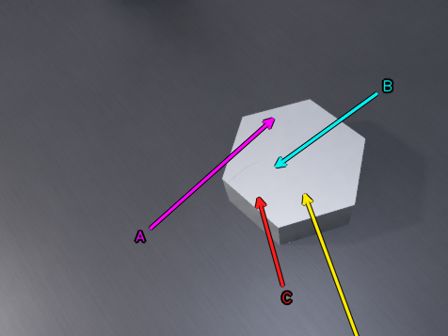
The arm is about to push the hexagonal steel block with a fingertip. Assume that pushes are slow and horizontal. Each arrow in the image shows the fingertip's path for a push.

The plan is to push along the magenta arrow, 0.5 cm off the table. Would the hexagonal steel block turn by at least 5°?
Yes.
